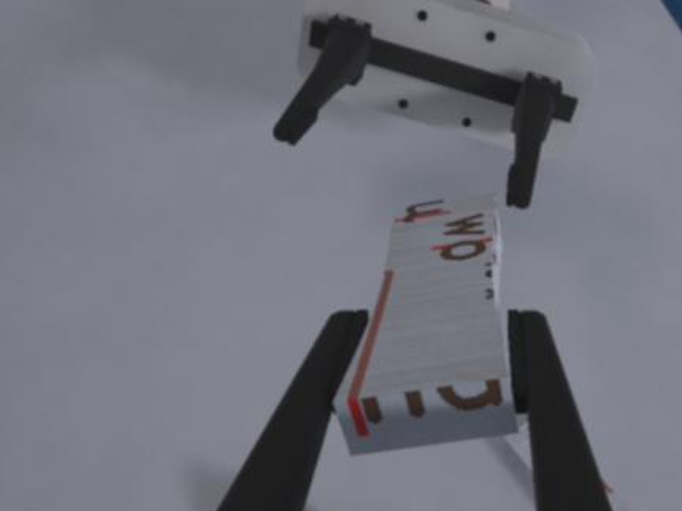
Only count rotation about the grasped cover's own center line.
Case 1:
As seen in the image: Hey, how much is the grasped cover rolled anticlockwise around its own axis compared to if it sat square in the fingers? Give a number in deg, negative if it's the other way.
10
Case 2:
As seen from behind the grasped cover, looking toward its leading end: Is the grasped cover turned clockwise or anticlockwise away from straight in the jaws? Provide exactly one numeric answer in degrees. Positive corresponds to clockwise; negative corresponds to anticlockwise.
-10
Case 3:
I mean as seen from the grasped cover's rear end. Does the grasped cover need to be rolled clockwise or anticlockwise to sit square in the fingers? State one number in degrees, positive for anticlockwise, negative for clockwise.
-10
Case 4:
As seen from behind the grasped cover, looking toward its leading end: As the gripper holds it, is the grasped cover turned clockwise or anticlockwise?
Anticlockwise
